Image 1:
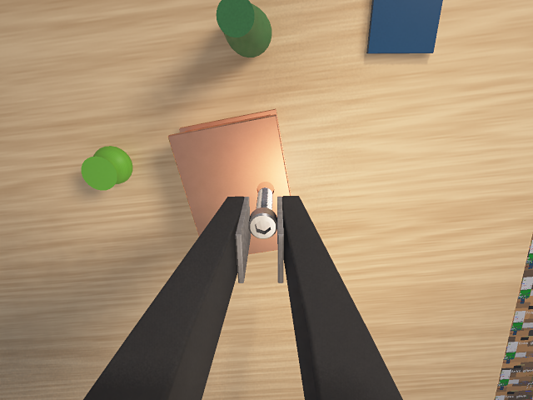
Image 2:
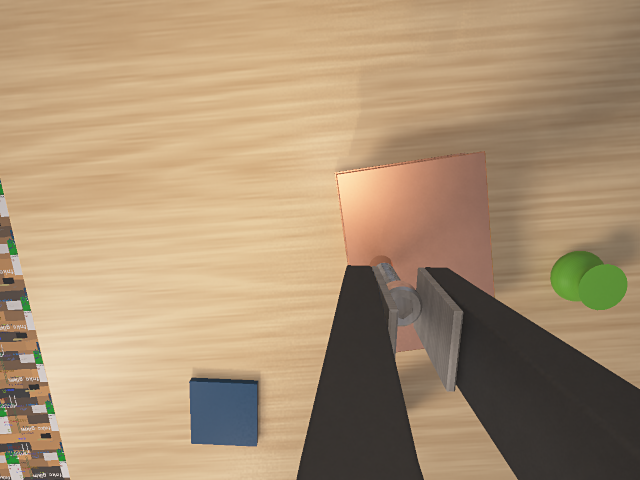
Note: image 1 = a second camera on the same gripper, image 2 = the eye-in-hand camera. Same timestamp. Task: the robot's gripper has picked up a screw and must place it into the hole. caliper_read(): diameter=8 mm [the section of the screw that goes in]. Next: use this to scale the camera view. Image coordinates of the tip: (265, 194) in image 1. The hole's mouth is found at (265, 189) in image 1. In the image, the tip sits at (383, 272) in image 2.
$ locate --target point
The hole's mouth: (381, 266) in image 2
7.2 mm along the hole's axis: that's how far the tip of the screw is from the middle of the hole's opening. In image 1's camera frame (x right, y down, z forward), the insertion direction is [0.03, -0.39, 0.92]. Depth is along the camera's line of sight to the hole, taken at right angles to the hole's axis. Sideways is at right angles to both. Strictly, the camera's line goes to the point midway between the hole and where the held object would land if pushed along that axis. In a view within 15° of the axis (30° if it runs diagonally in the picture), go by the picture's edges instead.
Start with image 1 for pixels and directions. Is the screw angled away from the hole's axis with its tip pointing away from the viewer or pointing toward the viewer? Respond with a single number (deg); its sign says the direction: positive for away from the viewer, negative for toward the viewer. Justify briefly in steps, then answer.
Tip at (265, 194)
30 mm back along its center line: (263, 219)
If it were straight, that would be at (263, 219)
The difference has a component of 0.0 px toward the viewer
At about 2.04 px/mm, that's 0.0 / 2.04 = 0.0 mm
Its tail end leans asin(0.0 / 30) = 0° that way
Final answer: 0
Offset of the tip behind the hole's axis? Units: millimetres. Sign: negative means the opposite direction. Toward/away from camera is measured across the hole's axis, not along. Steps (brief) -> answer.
Image 1: tip at (265, 194), hole at (265, 189)
Image 2: tip at (383, 272), hole at (381, 266)
Let g be the gap along the axis, d the offset away from image 1's camera, and s the offset to the right in image 1
s ≈ 0.0 mm
In image 1 it looks 2.4 mm out along the axis: 0.36 g + 0.93 d = 2.4
In image 2 it looks 2.3 mm out along the axis: 0.3 g - 0.78 d - 0.55 s = 2.3
Solving: g = 7.2 mm, d = -0.2 mm
Final answer: -0.2
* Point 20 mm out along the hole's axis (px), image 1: (264, 204)
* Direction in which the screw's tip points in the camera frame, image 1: [0.02, -0.39, 0.92]
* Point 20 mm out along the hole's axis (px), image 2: (389, 281)
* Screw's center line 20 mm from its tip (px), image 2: (392, 288)
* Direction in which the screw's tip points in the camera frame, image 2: [0.02, -0.20, 0.98]
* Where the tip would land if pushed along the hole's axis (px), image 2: (380, 267)
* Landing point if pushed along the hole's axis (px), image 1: (265, 189)
